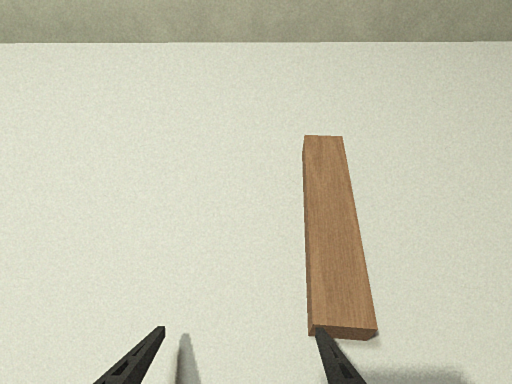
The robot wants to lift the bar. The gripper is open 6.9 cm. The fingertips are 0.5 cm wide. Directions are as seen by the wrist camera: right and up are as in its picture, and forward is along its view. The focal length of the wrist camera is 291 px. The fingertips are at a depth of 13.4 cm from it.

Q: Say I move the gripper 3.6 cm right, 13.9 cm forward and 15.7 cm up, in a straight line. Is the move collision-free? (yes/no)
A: no

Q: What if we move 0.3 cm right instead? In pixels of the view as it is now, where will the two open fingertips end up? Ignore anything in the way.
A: (172, 331) and (322, 332)

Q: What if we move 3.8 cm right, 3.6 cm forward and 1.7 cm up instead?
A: (250, 273) and (369, 273)

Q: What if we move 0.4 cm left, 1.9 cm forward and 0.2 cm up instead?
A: (170, 310) and (300, 311)

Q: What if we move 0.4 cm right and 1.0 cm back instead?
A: (167, 342) and (329, 344)

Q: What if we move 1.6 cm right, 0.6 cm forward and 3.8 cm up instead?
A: (203, 246) and (346, 246)
